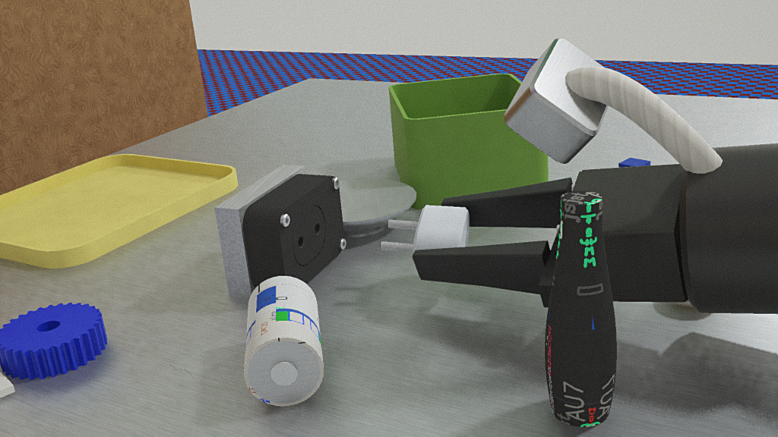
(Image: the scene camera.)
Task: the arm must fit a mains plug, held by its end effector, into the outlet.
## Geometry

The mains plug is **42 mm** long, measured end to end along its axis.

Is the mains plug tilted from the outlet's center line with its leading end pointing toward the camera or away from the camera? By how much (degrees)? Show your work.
Leading end at [384, 234]
30 mm back along its center line: [440, 238]
If it were straight, that would be at [438, 239]
The difference has a component of 3.9 px away from the camera
At about 0.65 px/mm, that's 3.9 / 0.65 = 6.0 mm
Its tail end leans asin(6.0 / 30) = 12° that way, so its leading end points toward the camera
So: 12° toward
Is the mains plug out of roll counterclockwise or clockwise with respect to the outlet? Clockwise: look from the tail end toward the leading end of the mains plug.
Counterclockwise
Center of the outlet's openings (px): [309, 235]
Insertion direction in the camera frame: [-0.92, -0.08, 0.39]
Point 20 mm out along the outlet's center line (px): [342, 238]
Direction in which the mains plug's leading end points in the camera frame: [-0.98, -0.07, 0.21]
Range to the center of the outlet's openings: 46.3 cm
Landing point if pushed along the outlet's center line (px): [308, 227]
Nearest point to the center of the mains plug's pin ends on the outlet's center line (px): [385, 242]
